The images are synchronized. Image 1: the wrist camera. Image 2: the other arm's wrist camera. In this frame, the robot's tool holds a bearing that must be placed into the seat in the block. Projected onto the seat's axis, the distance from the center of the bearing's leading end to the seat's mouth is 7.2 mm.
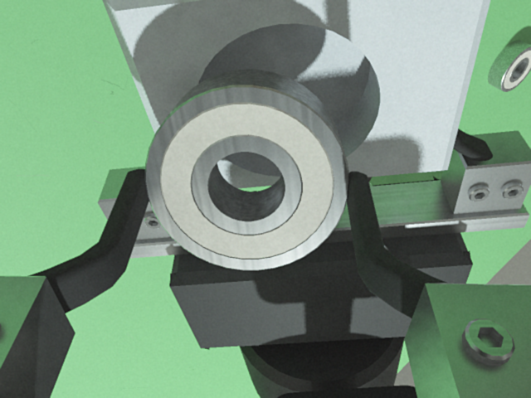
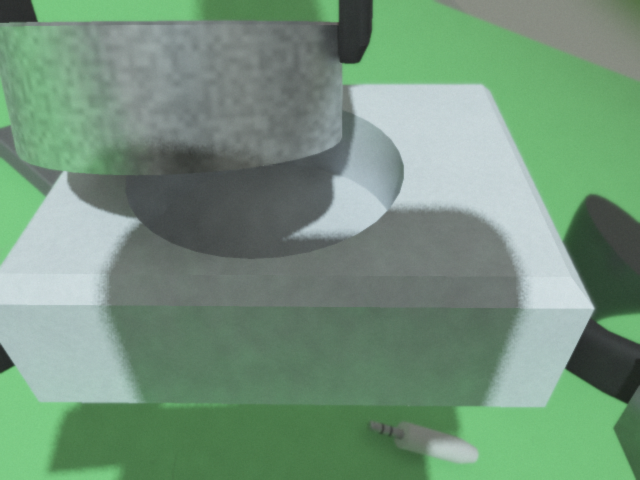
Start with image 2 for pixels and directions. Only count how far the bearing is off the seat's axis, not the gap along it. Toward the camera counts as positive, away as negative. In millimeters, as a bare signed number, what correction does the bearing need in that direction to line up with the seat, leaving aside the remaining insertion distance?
-3.5
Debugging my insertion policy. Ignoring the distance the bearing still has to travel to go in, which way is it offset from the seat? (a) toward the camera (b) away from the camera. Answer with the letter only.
a
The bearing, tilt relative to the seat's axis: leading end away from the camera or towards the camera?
towards
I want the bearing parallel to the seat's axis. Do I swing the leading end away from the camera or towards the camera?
away
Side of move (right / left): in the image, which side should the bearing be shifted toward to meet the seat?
Right
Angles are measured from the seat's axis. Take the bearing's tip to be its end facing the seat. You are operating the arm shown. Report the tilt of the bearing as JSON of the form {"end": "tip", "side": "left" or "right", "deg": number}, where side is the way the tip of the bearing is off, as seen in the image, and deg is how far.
{"end": "tip", "side": "left", "deg": 4}
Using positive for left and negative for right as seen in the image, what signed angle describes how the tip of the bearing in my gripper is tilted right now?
4°
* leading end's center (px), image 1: [251, 160]
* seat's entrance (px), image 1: [287, 111]
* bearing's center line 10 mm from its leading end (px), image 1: [247, 183]
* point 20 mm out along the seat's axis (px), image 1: [292, 185]
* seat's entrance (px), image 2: [266, 164]
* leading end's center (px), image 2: [189, 136]
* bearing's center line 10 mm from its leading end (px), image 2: [180, 43]
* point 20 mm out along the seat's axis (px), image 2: [252, 4]
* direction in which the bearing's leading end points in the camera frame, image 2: [0.01, 0.93, 0.36]
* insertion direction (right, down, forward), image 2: [0.01, 0.75, 0.66]
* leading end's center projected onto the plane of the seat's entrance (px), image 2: [199, 188]
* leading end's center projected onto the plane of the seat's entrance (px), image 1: [251, 136]
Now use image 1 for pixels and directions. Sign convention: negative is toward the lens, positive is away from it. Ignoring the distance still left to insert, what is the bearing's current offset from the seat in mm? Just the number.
6.0
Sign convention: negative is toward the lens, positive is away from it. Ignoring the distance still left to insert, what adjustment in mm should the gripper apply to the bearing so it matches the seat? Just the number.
-6.0
